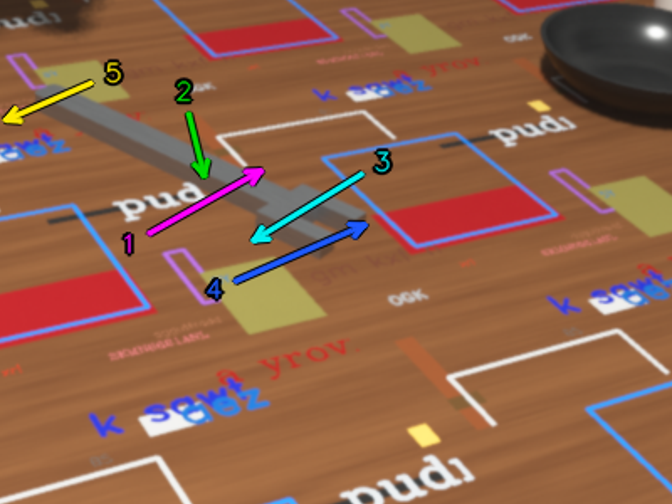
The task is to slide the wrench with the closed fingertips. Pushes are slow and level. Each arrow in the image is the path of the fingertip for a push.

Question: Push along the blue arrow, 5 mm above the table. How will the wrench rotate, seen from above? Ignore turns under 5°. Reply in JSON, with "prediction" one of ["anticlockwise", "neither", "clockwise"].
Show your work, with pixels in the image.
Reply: The push goes from (235, 280) to (364, 225).
In the image, it goes mostly right.
The center of mass is at (196, 167).
The push's line passes below the center of mass.
Pushing right, below the center of mass, turns it counterclockwise.
Answer: {"prediction": "anticlockwise"}
